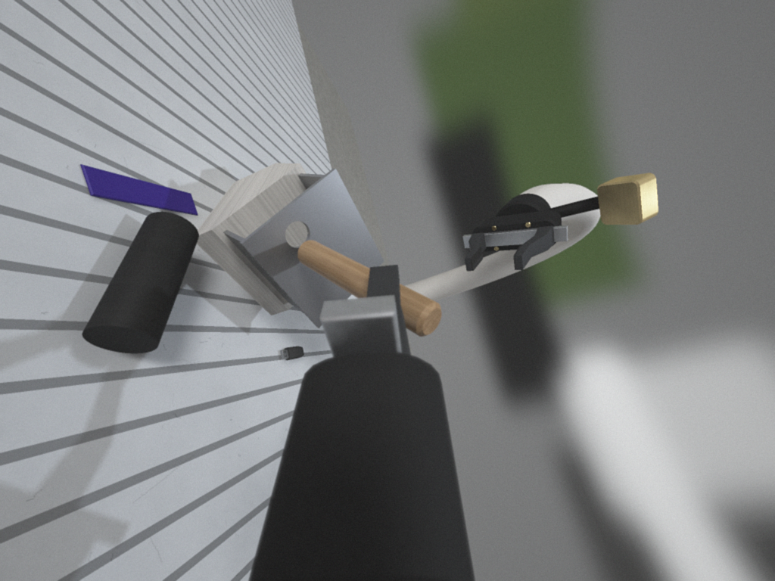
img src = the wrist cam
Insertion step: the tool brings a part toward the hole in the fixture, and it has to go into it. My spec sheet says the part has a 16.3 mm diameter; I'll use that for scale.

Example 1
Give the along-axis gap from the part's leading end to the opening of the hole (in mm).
7 mm
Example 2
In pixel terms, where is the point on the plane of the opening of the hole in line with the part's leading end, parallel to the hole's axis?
(302,249)
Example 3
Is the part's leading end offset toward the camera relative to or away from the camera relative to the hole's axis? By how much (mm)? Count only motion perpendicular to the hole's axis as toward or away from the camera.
away, 7 mm
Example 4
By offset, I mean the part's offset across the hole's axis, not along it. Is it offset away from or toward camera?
Away
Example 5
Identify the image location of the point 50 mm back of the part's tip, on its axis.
(358,280)
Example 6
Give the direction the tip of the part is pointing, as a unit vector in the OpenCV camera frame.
[-0.69, -0.37, 0.62]
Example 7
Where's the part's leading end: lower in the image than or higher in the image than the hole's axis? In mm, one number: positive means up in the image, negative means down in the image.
-8
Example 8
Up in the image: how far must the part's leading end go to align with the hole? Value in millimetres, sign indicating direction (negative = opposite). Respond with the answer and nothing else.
8
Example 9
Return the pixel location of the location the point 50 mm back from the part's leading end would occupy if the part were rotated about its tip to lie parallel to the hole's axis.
(356,272)
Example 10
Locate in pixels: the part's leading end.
(307,251)
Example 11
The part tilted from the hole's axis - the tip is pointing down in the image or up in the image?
up
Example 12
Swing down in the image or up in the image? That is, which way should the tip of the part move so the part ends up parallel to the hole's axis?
down
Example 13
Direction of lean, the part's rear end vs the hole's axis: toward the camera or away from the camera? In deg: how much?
away, 4 degrees
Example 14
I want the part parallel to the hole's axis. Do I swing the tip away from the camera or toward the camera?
away
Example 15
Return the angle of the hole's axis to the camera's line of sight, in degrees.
28 degrees
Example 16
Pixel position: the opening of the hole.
(298,234)
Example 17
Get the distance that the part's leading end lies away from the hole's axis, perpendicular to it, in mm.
10 mm
